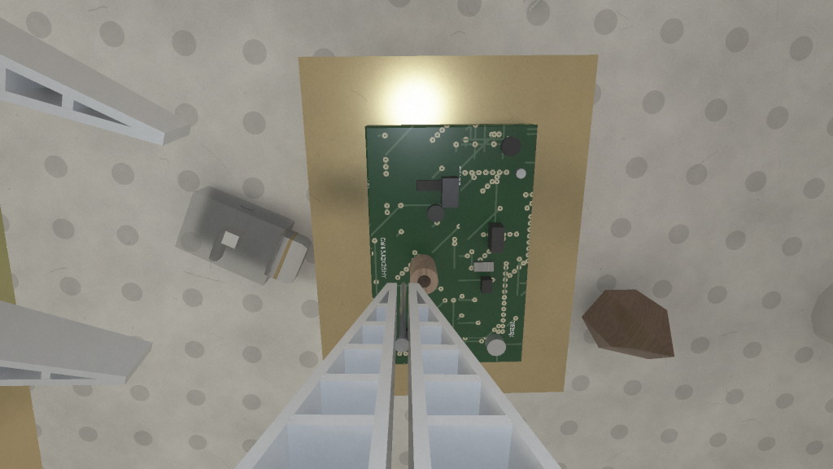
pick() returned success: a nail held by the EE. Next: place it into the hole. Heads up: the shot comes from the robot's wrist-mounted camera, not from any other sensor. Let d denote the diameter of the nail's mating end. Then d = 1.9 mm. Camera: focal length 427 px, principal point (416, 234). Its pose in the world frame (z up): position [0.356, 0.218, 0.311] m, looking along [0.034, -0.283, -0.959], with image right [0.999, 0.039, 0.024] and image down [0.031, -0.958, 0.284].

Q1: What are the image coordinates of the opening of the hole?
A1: (424, 281)
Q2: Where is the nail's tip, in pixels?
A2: (403, 282)
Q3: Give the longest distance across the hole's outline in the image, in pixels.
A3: 14 px
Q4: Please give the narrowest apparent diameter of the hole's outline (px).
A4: 12 px
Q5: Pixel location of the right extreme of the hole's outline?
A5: (430, 281)
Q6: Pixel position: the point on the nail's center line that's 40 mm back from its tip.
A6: (402, 342)
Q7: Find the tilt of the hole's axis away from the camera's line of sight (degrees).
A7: 23°
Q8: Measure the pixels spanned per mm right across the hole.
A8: 2.8
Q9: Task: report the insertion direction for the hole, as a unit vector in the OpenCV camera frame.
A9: [-0.02, -0.28, 0.96]
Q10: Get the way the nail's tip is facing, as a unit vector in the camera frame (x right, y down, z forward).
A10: [-0.02, -0.29, 0.96]
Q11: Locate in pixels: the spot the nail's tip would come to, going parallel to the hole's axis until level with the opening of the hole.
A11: (403, 281)
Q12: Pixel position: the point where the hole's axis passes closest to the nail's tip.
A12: (424, 282)
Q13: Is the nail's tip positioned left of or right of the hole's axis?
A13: left
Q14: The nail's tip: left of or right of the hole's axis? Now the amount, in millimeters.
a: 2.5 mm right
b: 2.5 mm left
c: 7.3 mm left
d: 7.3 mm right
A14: c
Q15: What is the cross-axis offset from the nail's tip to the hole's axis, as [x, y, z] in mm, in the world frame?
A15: [7.3, 0.0, 0.0]
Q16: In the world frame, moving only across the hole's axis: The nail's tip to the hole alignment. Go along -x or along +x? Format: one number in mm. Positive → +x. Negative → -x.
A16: 7.3
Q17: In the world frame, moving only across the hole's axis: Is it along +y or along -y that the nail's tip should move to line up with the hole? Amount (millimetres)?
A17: 0.0 mm
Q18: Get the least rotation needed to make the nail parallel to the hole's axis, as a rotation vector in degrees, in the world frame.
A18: [-1, 0, 0]
